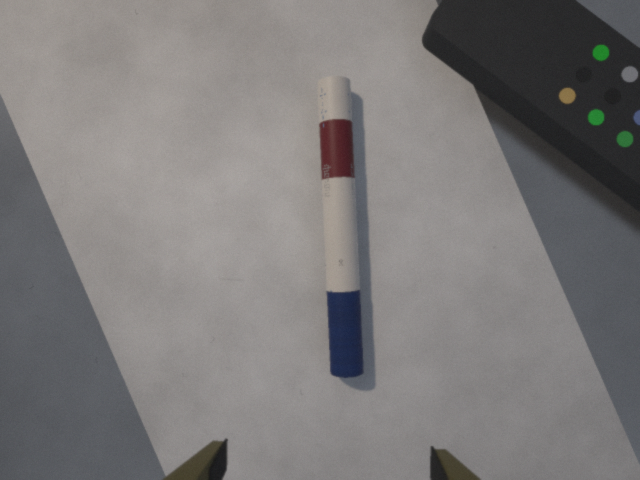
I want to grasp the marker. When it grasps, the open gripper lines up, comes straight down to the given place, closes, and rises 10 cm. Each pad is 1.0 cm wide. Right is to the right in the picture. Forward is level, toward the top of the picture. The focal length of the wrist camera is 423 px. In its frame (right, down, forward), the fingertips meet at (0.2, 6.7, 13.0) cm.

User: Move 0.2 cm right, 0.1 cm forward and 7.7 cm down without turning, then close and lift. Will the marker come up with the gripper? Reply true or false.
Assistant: true

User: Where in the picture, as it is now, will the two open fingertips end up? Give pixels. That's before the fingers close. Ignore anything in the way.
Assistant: (270, 372) and (398, 376)

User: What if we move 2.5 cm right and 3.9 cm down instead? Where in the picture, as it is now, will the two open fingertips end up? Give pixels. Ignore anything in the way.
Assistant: (314, 404) and (471, 410)

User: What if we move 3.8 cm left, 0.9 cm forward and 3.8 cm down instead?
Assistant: (156, 381) and (310, 386)

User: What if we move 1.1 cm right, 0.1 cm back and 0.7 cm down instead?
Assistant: (267, 445) and (460, 453)

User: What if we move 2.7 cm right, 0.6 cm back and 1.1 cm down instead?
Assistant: (316, 455) and (505, 462)

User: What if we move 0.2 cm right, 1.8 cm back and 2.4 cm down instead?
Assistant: (250, 471) and (421, 477)
